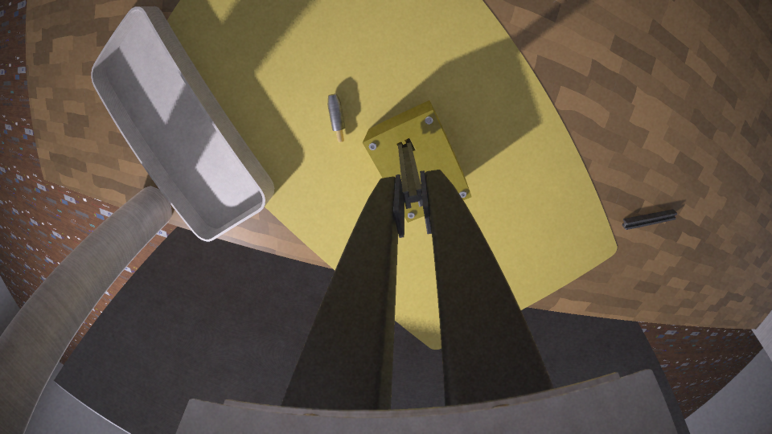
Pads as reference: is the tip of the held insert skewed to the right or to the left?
Left
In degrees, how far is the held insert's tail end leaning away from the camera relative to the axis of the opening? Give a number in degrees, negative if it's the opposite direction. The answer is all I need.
-3
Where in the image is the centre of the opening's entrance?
(406, 146)
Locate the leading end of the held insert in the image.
(405, 149)
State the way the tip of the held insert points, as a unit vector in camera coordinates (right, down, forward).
[0.01, -0.48, 0.88]
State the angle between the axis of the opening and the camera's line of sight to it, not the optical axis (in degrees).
19 degrees
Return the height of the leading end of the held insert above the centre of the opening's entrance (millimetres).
8 mm
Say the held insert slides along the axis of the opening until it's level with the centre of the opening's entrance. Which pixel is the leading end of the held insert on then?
(405, 145)
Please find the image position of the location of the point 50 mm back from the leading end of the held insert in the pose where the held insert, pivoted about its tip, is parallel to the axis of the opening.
(403, 180)
